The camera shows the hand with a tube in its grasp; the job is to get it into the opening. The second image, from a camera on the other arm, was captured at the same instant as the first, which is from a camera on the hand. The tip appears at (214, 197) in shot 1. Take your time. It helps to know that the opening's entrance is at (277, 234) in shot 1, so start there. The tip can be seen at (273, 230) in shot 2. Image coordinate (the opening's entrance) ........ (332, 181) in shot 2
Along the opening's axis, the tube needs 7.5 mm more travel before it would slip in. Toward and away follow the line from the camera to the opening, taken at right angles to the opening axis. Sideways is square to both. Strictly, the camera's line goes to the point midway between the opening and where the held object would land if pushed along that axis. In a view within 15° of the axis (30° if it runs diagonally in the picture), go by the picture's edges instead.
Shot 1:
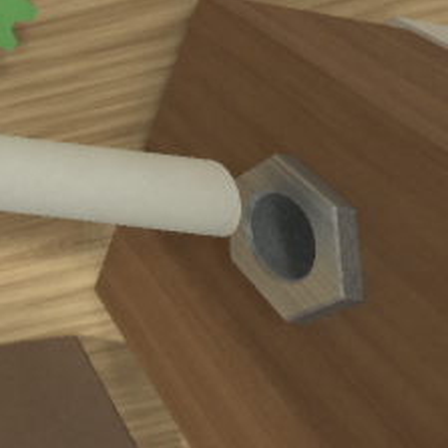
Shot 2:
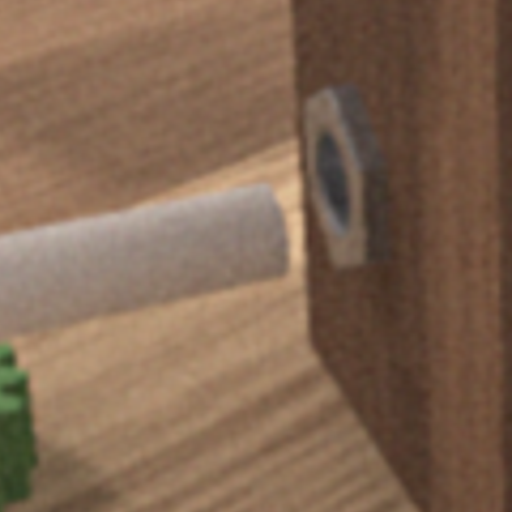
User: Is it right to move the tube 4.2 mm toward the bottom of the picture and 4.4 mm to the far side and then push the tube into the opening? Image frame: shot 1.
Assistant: Not yet. That move goes the wrong way. Tilt the tube's rear end 2.6 degrees toward the top of the picture, pivoting on its tip. Shift the tube 4.2 mm toward the bottom of the picture and 4.4 mm to the near side. Then guide it straight in.
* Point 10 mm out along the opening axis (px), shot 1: (221, 225)
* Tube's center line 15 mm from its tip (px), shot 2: (153, 256)
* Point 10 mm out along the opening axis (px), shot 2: (252, 195)
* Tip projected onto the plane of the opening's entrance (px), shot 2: (331, 219)
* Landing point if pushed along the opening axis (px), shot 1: (254, 204)
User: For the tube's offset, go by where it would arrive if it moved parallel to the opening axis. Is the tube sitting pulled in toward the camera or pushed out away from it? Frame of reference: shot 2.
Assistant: Pushed out away from the camera, 3.7 mm.
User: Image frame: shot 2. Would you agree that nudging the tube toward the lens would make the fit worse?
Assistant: No
